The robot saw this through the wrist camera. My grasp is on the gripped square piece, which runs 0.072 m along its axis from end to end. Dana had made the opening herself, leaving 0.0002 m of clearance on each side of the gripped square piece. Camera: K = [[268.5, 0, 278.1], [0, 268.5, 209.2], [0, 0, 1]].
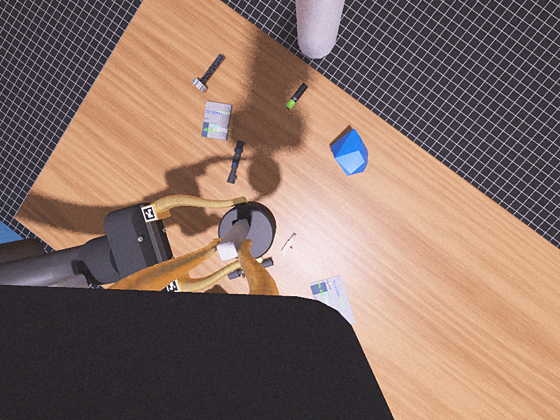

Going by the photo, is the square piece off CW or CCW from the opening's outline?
It's off 12° CCW.
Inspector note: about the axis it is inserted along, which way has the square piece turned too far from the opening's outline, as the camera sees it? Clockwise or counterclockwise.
counterclockwise
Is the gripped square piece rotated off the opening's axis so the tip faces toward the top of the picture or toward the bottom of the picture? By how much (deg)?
0 degrees
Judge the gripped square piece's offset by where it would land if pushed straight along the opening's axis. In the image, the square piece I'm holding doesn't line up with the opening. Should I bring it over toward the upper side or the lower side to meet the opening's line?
lower
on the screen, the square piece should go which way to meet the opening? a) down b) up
a
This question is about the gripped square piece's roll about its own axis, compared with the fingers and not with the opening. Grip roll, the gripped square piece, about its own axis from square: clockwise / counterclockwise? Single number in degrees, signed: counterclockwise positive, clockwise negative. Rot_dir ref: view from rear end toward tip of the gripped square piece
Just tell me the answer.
21
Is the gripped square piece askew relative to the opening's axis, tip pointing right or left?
left
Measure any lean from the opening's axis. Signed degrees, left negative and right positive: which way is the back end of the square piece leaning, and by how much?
+3°
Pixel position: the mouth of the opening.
[239, 226]
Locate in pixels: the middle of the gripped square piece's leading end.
[242, 226]
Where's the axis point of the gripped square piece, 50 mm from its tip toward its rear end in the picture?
[233, 241]
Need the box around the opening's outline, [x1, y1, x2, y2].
[232, 219, 246, 233]
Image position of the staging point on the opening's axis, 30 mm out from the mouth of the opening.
[231, 234]
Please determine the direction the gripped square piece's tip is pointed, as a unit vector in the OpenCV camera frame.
[0.01, -0.16, 0.99]
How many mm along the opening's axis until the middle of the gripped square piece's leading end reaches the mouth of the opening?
Unclear from this far: roughly 0 to 21 mm. A closer look would help.
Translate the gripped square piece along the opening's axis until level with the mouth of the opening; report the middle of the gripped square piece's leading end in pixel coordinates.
[244, 224]
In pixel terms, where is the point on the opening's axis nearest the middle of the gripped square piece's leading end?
[237, 227]
